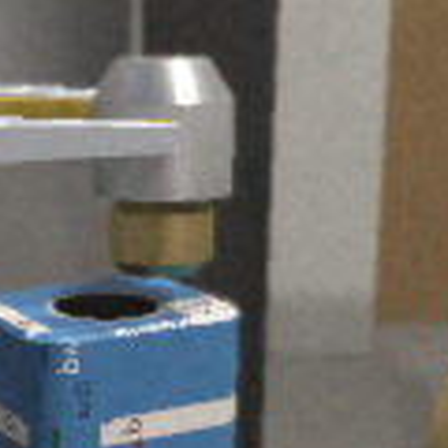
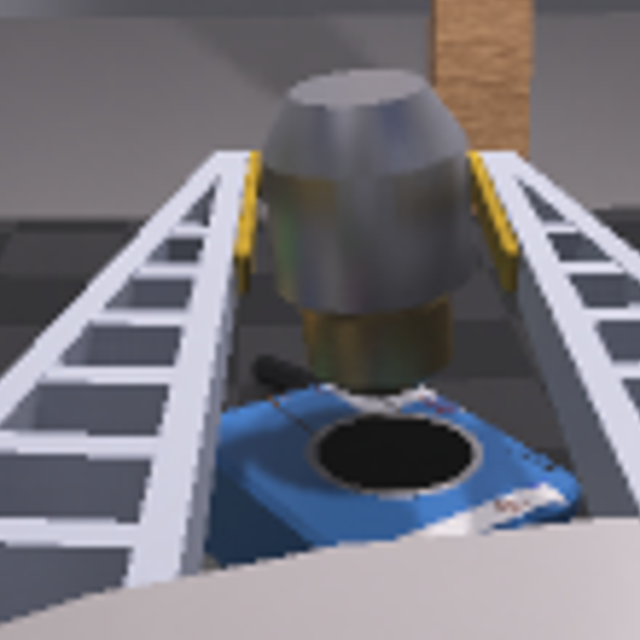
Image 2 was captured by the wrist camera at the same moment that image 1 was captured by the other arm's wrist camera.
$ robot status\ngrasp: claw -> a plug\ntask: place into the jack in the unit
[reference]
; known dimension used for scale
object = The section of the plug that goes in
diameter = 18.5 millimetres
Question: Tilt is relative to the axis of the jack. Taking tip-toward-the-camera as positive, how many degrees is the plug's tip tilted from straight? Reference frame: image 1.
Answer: 5 degrees
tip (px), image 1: (159, 272)
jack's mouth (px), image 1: (105, 306)
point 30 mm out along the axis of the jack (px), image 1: (107, 138)
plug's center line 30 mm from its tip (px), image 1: (161, 100)
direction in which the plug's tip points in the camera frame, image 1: [0.02, 0.98, 0.22]
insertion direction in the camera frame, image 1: [0.02, 0.95, 0.31]
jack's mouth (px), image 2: (394, 452)
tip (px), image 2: (382, 373)
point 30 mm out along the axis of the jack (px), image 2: (400, 219)
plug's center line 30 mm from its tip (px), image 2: (362, 145)
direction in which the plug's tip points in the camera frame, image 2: [0.09, 0.98, 0.19]
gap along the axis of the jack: 6.1 mm
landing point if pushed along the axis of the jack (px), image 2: (381, 416)
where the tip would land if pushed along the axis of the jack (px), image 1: (159, 305)
